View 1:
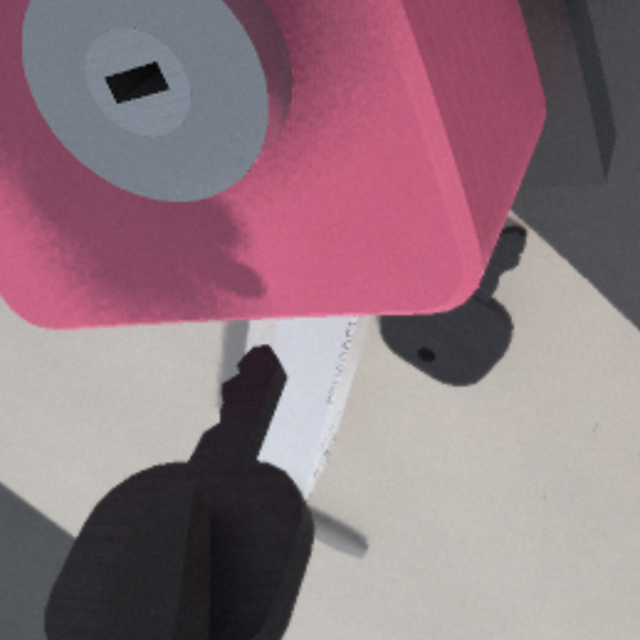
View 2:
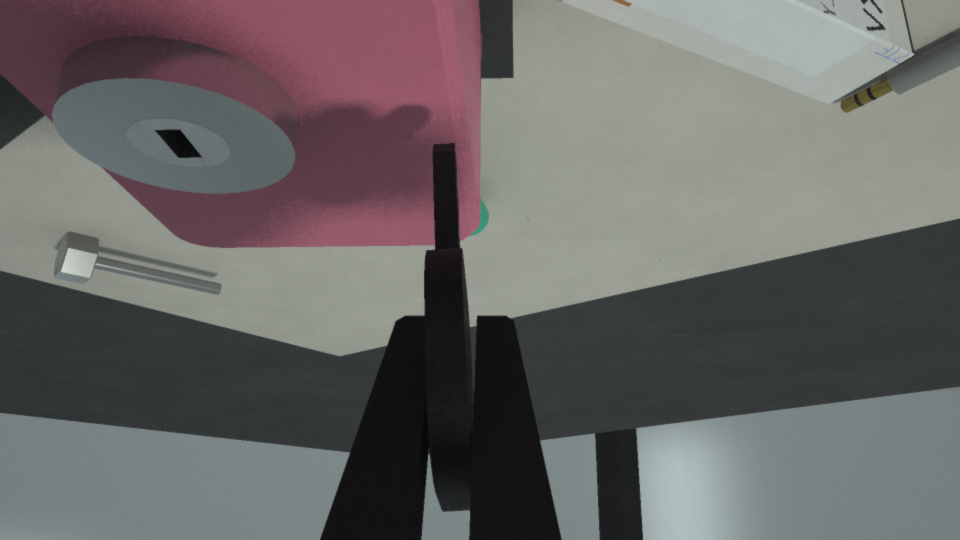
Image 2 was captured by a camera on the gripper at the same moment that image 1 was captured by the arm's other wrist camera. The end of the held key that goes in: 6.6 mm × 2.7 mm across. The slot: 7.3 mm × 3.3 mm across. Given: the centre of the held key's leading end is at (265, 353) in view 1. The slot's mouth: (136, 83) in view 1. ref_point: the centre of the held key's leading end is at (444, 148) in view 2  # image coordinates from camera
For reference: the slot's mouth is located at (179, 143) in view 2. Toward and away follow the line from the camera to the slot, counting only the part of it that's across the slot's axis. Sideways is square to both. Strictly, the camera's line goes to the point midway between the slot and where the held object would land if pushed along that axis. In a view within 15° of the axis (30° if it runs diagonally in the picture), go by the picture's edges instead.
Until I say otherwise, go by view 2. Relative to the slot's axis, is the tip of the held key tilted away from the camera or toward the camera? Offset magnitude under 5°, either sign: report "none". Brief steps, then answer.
If it were straight, the held key would be seen about 61° from end-on
It's seen about 52° from end-on
Its back end leans 61 - 52 = 9° toward the camera, so its tip points away from the camera
Answer: away
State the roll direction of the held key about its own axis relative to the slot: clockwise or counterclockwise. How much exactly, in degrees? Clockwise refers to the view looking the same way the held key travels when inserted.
clockwise, 1°
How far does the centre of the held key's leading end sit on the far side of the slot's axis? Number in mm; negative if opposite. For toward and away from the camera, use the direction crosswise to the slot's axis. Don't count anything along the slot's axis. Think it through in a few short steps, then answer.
View 2: tip at (444, 148), slot at (179, 143)
View 1: tip at (265, 353), slot at (136, 83)
Let g be the gap along the axis, d the offset away from view 2's camera, and s the offset to the right in view 2
s ≈ 32.8 mm
In view 2 it looks -5.9 mm out along the axis: 0.89 g + 0.45 d - 0.08 s = -5.9
In view 1 it looks 33.6 mm across the axis (down is positive): -0.57 d + 0.82 s = 33.6
Solving: g = 2.3 mm, d = -11.8 mm
Answer: -11.8
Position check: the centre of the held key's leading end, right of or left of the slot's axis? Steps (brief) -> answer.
Tip at (444, 148), slot at (179, 143)
Gap along the axis ≈ 2.1 mm
Pushed straight in, it lands at (445, 133)
Its miss has a component of 263.8 px right
Scale that way ≈ 8.04 px/mm
Offset = 263.8 / 8.04 = 32.8 mm
Answer: right
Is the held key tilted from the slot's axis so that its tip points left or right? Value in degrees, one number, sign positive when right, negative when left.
-1
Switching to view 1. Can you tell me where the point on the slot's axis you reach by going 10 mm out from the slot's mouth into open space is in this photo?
(81, 127)
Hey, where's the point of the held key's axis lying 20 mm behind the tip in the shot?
(211, 485)
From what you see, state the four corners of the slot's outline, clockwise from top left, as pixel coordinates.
(103, 77), (156, 61), (170, 89), (117, 104)
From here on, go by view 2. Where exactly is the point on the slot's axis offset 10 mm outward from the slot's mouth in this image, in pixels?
(167, 214)
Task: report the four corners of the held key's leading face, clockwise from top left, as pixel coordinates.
(433, 144), (454, 142), (455, 152), (434, 154)
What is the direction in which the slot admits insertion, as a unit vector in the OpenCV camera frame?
[0.01, -0.94, 0.35]
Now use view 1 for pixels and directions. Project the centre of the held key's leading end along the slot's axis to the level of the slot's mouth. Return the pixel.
(273, 342)
